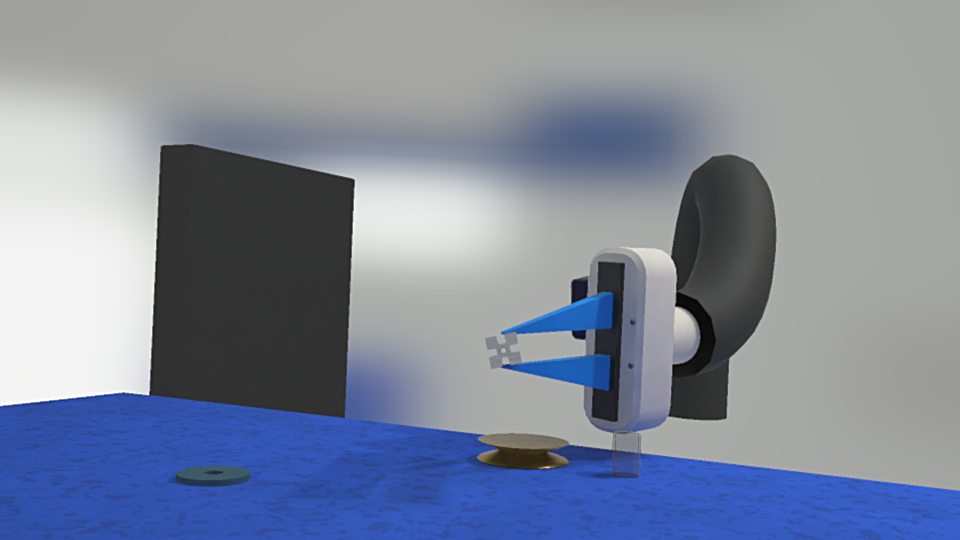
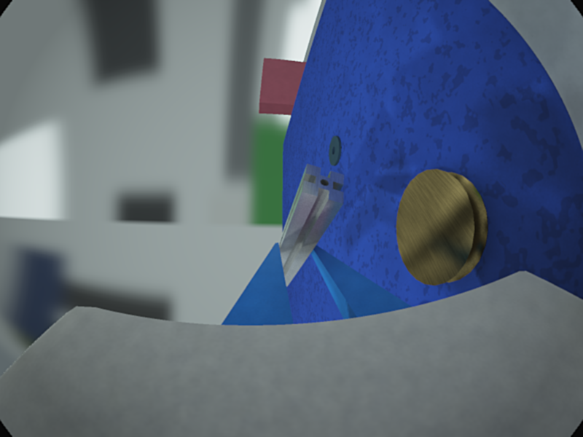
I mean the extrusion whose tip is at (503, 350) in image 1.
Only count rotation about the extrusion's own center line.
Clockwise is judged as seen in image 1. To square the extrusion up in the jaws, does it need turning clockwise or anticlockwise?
Clockwise
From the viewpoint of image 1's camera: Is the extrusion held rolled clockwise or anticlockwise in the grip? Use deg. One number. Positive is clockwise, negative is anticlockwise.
-14
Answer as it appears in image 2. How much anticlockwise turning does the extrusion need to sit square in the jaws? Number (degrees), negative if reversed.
+14
